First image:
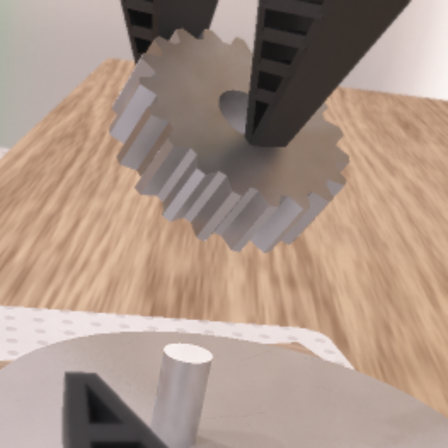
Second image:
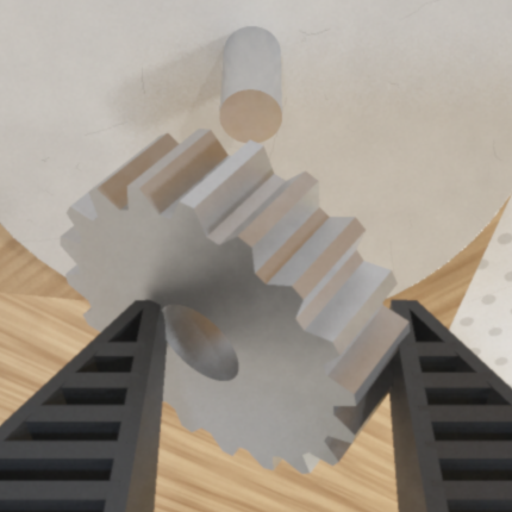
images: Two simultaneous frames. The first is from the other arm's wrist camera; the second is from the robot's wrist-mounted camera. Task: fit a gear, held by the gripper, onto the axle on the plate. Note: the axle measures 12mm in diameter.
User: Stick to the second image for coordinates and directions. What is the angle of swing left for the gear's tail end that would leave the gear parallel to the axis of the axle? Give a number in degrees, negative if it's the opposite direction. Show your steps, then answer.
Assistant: Leading end at [257, 282]
10 mm back along its center line: [217, 324]
If it were straight, that would be at [256, 332]
The difference has a component of 39.4 px left
At about 6.99 px/mm, that's 39.4 / 6.99 = 5.6 mm
Its tail end leans asin(5.6 / 10) = 34° that way, so its leading end points right
Answer: -34
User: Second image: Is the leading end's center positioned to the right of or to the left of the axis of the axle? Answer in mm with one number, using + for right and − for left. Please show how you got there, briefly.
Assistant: Leading end at [257, 282], axle at [250, 117]
Gap along the axis ≈ 46.5 mm
Pushed straight on, it lands at [259, 108]
Its miss has a component of 8.1 px right
Scale that way ≈ 5.28 px/mm
Offset = 8.1 / 5.28 = 1.5 mm
Answer: 1.5
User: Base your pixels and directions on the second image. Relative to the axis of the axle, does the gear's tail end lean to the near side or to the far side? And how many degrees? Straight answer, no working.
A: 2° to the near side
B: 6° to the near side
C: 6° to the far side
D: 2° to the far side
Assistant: D
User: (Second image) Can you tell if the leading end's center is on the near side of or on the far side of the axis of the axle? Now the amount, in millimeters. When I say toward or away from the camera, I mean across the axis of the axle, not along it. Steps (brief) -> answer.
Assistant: The second image: leading end at [257, 282], axle at [250, 117]
The first image: leading end at [212, 161], axle at [188, 352]
Let g be the gap along the axis, d the offset away from the second image's camera, and s the offset to the right in the second image
s ≈ 1.5 mm
In the second image it looks 24.1 mm out along the axis: 0.55 g + 0.83 d - 0.01 s = 24.1
In the first image it looks 43.1 mm out along the axis: 0.93 g + 0.24 d + 0.29 s = 43.1
Solving: g = 46.3 mm, d = -1.6 mm
Answer: 1.6 mm to the near side
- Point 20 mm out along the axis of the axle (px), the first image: [202, 275]
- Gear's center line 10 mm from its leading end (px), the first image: [236, 129]
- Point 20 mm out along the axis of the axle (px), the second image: [249, 183]
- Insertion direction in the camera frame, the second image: [-0.01, -0.75, 0.67]
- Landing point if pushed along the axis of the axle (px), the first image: [177, 351]
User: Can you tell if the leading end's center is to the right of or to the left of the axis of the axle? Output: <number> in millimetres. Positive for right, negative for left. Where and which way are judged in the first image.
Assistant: -2.5
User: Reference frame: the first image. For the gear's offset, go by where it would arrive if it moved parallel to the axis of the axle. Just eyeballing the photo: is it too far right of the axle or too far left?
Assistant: It's too far left.
